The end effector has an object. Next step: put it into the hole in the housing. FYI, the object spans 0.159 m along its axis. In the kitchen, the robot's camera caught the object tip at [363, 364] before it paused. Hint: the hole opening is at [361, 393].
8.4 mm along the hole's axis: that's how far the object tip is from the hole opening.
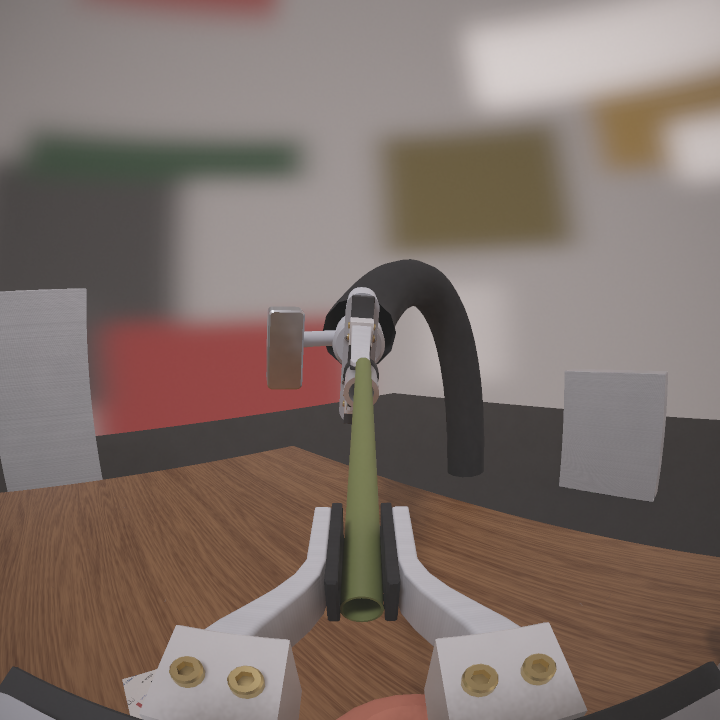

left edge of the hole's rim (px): [348, 393]
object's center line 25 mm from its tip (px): [363, 379]
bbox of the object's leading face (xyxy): [355, 357, 370, 371]
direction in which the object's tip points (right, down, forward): [0.01, -0.27, 0.96]
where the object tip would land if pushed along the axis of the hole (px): [363, 360]

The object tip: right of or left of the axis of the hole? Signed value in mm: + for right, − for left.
+1.5

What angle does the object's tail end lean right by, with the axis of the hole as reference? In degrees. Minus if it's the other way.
-0.6

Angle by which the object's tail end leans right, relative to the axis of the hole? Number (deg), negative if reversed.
-0.6

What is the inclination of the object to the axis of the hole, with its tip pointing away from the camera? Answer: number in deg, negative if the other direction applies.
-0.7

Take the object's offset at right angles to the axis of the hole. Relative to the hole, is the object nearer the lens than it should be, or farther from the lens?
Nearer

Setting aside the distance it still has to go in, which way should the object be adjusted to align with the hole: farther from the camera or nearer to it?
Farther
